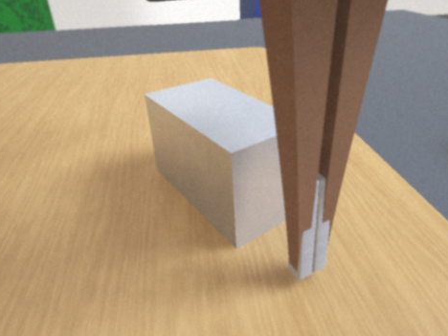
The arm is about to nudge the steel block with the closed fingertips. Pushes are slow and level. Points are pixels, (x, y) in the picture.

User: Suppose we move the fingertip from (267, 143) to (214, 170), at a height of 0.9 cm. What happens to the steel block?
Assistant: It slides, and turns counterclockwise by about 20° (seen from above).
